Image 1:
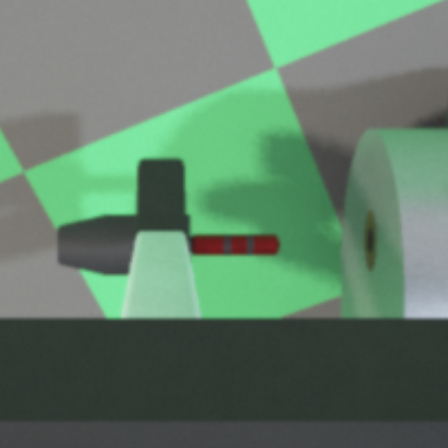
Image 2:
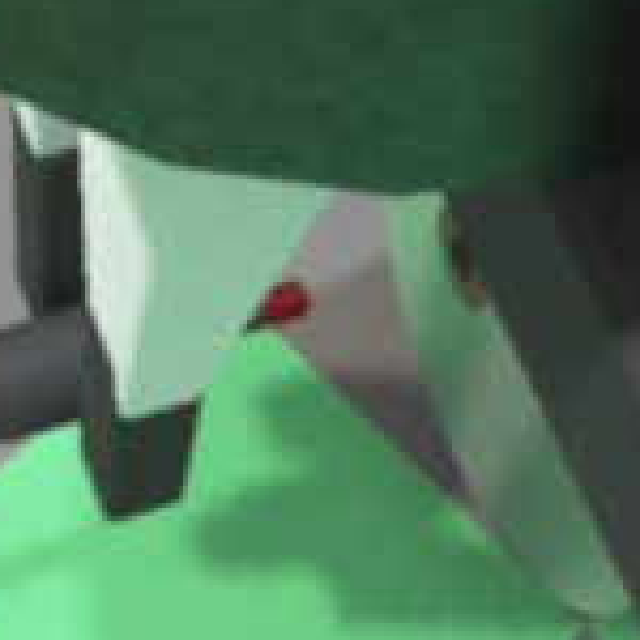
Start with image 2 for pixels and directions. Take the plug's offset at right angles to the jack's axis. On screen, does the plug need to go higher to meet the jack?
No

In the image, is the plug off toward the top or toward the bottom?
Top

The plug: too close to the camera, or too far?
Too close

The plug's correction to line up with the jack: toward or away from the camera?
Away
